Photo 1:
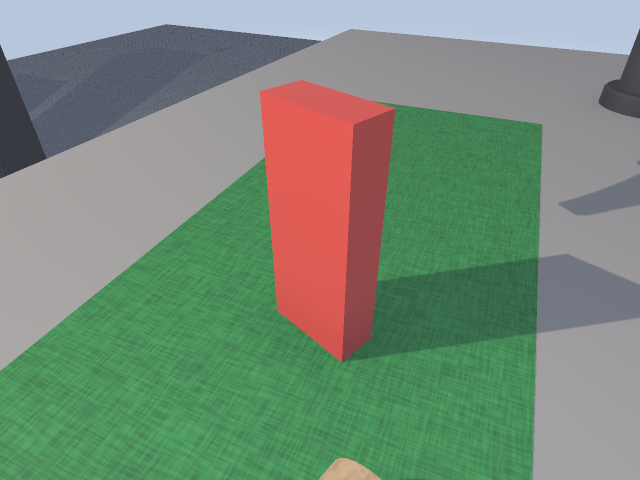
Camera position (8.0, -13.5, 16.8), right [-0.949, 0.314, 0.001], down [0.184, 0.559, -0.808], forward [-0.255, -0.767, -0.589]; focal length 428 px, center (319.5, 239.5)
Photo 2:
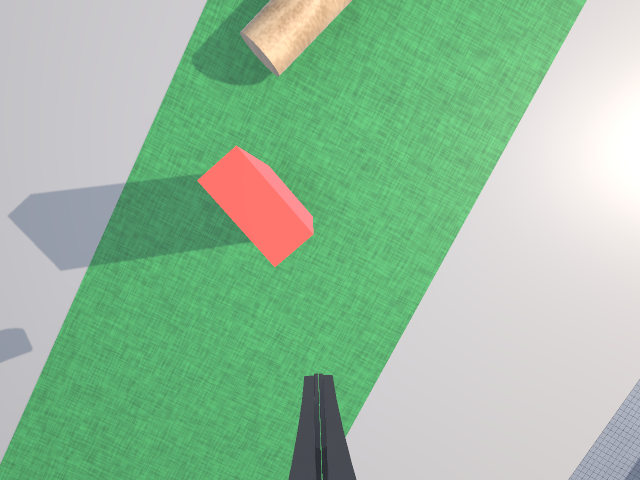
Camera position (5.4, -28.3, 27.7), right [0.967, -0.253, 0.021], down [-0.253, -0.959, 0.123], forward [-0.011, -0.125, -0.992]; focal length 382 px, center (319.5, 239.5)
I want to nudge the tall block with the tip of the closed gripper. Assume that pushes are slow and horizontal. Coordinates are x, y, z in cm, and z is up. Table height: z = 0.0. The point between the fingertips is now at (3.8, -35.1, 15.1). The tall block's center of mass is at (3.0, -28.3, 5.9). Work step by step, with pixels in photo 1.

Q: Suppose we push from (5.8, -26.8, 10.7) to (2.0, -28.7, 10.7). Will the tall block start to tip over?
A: Center of mass: (323, 232)
Path: (256, 154) to (343, 121)
The push is 10.7 cm up, and the edge of the base is 1.1 cm past the center of mass.
Tipping takes table friction over about 0.1, and most tables have more.
Answer: Yes
